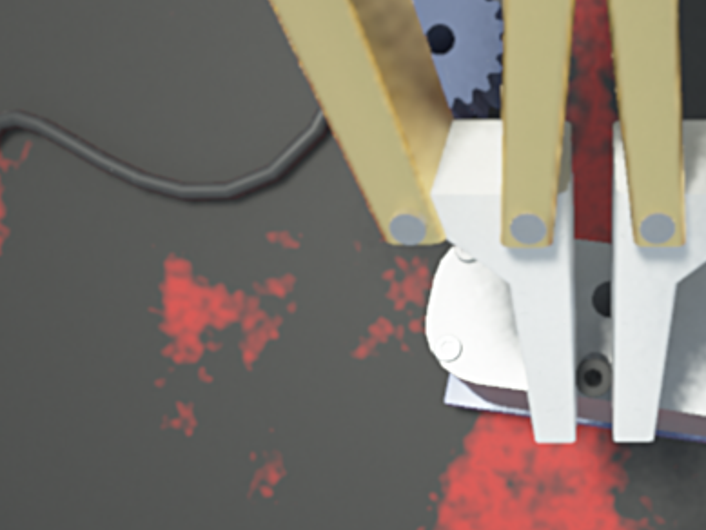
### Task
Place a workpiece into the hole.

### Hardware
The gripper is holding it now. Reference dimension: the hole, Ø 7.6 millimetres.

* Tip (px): (595, 368)
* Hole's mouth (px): (611, 299)
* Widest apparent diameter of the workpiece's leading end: 33 px
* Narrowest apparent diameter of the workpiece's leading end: 33 px
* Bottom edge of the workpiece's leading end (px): (595, 384)
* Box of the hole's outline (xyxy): [591, 280, 630, 318]
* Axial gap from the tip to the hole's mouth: 1.0 mm
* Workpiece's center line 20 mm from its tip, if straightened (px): (590, 342)
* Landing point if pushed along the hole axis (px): (595, 369)

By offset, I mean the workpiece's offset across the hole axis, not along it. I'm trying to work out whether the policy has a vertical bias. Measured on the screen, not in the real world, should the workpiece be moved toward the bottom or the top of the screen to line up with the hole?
Top

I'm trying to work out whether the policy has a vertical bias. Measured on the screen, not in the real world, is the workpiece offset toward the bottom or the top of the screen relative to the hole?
Bottom

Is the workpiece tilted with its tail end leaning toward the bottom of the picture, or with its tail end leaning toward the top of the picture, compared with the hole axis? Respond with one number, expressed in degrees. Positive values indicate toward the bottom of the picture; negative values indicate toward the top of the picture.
16.2

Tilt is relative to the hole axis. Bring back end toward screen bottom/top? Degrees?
Toward screen top, 16.2°
